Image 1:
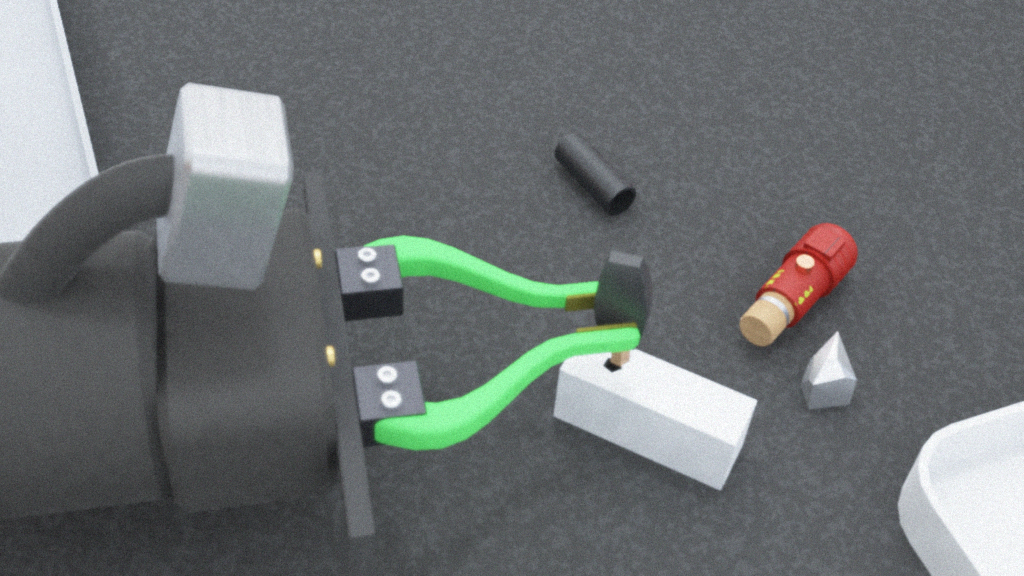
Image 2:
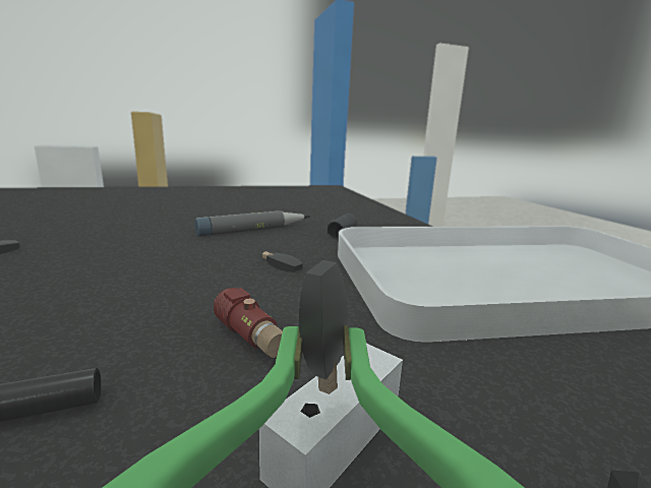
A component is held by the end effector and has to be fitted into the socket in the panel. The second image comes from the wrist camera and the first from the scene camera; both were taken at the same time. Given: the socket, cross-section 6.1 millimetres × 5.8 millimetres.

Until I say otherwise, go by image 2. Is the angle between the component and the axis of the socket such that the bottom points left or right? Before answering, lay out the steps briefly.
Bottom at (327, 387)
30 mm back along its center line: (323, 297)
If it were straight, that would be at (332, 294)
The difference has a component of 9.3 px left
At about 3.75 px/mm, that's 9.3 / 3.75 = 2.5 mm
Its upper end leans asin(2.5 / 30) = 5° that way, so its bottom points right
Answer: Right
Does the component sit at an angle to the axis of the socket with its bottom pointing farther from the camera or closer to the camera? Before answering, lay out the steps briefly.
If it were straight, the component would be seen about 51° from end-on
It's seen about 47° from end-on
Its upper end leans 51 - 47 = 4° closer to the camera, so its bottom points farther from the camera
Answer: Farther
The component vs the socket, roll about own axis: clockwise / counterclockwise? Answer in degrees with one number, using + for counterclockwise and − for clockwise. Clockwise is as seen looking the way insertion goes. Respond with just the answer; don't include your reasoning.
+10
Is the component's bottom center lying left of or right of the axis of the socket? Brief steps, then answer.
Bottom at (327, 387), socket at (310, 409)
Gap along the axis ≈ 8.4 mm
Pushed straight in, it lands at (326, 410)
Its miss has a component of 16.0 px right
Scale that way ≈ 3.33 px/mm
Offset = 16.0 / 3.33 = 4.8 mm
Answer: Right
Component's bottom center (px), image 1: (620, 359)
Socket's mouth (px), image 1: (612, 364)
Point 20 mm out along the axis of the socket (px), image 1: (621, 320)
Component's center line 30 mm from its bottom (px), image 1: (624, 283)
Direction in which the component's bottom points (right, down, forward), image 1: [0.02, 0.72, 0.69]
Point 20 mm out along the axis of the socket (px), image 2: (312, 352)
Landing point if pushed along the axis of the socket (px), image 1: (616, 377)
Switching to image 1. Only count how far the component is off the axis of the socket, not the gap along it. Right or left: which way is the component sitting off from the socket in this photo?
right
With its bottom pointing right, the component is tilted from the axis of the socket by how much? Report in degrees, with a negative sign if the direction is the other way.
+5
